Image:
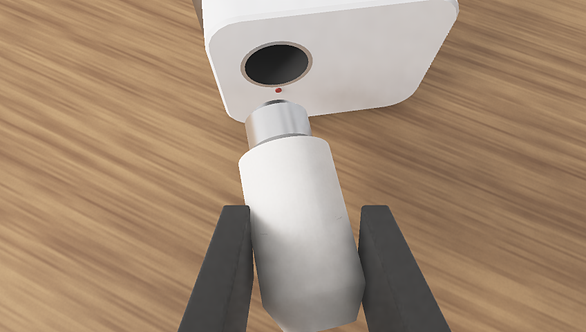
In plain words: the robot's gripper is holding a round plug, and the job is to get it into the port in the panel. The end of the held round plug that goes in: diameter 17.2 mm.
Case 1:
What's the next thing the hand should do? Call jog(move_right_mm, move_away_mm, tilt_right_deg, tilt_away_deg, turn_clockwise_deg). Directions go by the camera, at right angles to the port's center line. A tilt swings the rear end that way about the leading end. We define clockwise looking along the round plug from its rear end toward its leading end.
jog(2.5, -4.7, -4, -1, 0)
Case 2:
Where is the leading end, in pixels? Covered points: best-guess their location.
(274, 111)
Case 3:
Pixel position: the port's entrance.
(276, 66)
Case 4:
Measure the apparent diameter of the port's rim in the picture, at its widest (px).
64
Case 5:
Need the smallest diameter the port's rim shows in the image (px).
39
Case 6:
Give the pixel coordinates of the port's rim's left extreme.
(245, 70)
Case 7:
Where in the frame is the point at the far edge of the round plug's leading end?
(276, 121)
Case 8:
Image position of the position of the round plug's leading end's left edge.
(253, 116)
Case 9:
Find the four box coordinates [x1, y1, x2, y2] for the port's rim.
[244, 44, 308, 84]
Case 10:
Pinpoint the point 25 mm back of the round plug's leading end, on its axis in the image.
(293, 197)
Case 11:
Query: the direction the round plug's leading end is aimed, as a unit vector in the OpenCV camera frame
[-0.21, -0.91, 0.35]
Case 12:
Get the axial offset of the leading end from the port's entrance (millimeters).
11.3
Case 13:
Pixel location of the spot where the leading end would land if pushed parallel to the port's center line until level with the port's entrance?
(269, 77)
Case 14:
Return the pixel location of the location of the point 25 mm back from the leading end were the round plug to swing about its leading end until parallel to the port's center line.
(287, 198)
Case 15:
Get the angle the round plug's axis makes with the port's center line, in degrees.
3.6
